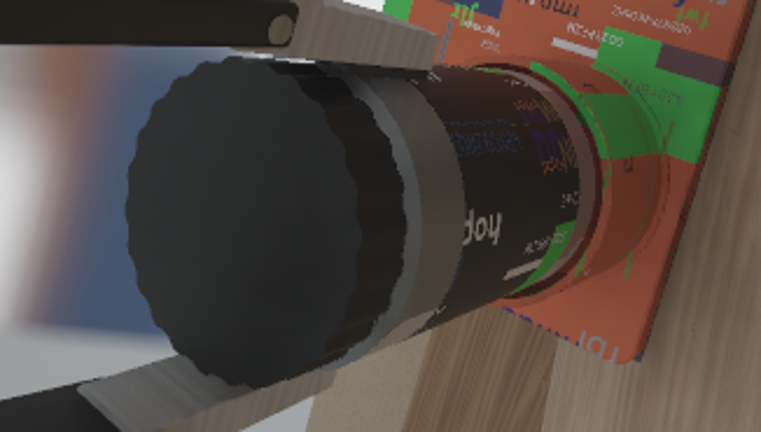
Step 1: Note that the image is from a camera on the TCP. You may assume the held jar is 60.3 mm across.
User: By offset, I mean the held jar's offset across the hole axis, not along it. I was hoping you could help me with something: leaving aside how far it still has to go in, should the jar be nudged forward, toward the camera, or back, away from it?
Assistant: back
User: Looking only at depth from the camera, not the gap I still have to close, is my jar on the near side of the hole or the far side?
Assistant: It's on the near side.
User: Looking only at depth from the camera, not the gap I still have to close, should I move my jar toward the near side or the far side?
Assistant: Toward the far side.
